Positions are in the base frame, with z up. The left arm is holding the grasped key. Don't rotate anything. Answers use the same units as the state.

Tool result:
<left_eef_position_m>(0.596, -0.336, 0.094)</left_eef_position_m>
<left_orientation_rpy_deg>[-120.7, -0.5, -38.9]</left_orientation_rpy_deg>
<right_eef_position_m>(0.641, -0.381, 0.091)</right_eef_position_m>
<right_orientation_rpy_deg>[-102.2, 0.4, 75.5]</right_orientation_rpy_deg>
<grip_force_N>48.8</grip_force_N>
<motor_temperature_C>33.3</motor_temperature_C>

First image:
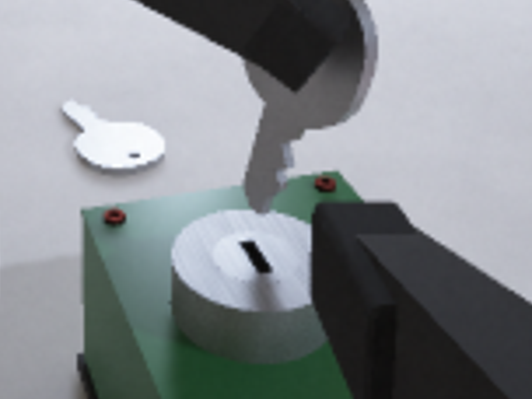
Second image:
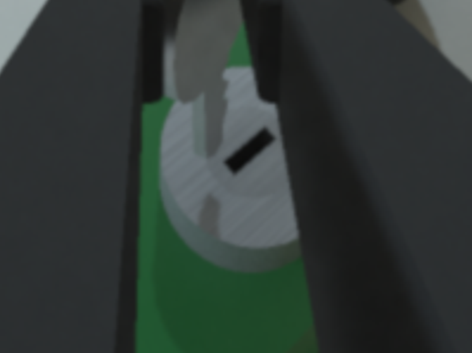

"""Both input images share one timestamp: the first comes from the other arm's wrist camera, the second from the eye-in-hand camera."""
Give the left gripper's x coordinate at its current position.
0.596 m
